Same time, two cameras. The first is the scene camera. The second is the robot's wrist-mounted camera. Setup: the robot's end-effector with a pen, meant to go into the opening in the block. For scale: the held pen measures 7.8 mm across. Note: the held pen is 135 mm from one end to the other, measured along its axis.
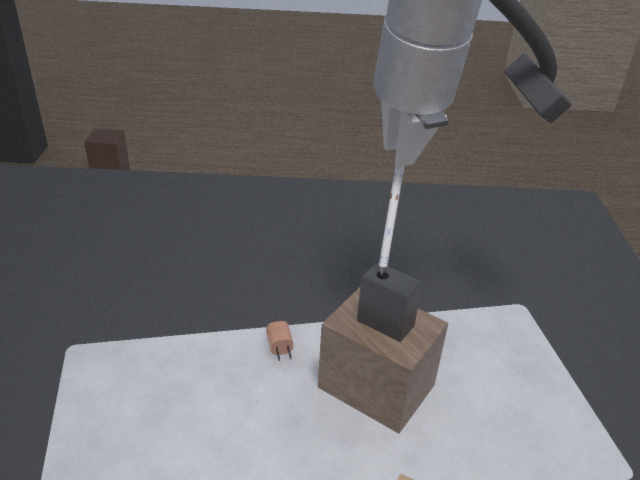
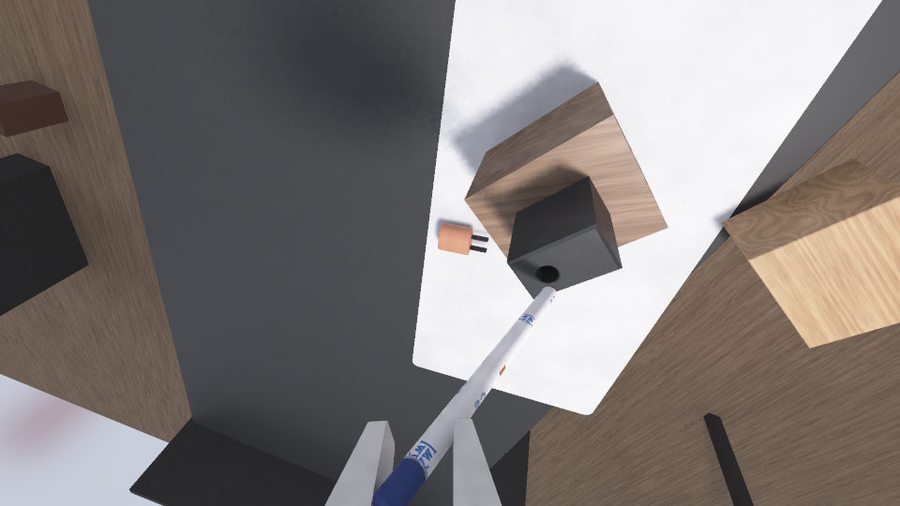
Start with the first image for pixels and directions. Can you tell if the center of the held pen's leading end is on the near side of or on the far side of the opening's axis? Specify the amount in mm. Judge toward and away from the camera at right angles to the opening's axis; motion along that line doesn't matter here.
6 mm to the near side
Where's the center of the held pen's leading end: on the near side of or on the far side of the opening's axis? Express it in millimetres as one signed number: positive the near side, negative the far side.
6
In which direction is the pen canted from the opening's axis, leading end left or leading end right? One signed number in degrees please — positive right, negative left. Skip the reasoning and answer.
-2
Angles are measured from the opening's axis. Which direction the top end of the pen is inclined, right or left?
It is inclined to the right.
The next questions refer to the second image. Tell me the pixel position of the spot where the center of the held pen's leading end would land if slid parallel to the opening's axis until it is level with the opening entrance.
(554, 281)
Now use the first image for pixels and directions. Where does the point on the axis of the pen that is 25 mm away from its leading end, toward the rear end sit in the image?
(385, 249)
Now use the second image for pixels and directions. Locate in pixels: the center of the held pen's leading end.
(554, 286)
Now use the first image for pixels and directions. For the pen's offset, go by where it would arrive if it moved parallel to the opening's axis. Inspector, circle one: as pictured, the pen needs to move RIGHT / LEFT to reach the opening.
Right
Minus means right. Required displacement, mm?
-1 mm
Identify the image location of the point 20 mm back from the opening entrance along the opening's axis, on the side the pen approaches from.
(385, 258)
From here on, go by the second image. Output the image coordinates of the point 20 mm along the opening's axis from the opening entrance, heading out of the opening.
(546, 300)
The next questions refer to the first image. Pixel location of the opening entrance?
(382, 275)
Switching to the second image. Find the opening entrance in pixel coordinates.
(547, 275)
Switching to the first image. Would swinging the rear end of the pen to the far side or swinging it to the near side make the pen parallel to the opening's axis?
Near side
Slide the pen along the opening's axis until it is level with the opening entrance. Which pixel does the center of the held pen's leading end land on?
(380, 278)
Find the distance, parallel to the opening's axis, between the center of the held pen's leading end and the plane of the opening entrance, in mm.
4 mm
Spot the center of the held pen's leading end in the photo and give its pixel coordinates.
(381, 275)
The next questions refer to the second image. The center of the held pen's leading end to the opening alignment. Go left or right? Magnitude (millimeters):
4 mm left
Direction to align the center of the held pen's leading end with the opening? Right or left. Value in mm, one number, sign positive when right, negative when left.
-4
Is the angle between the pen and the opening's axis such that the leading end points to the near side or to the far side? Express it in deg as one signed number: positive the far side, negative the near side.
15
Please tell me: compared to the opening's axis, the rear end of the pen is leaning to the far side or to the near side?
Near side
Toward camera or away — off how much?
4 mm away from the camera.
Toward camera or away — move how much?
4 mm toward the camera.
